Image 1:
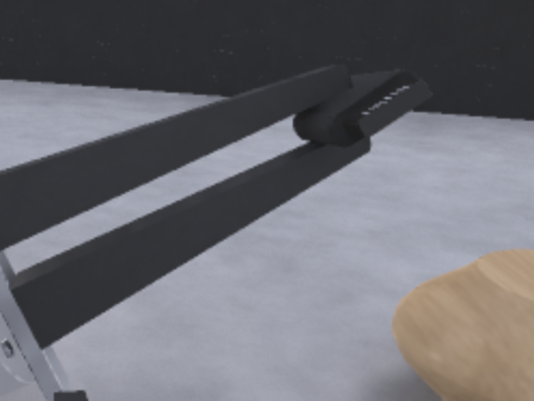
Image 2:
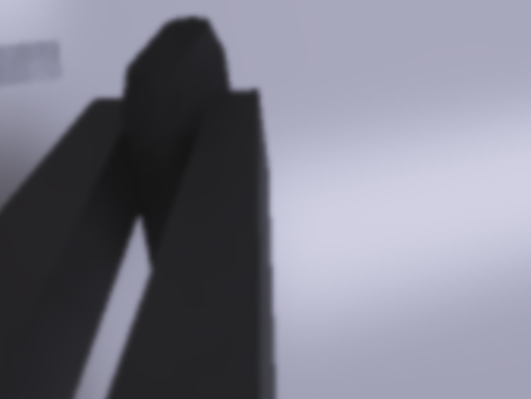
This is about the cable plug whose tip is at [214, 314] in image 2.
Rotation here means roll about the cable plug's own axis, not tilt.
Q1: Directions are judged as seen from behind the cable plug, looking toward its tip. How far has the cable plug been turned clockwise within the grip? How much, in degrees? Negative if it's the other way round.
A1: 10
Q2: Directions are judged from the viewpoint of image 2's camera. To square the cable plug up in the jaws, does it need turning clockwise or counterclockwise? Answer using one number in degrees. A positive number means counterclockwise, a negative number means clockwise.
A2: 10
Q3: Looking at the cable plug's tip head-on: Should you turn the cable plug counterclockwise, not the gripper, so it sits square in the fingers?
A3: no
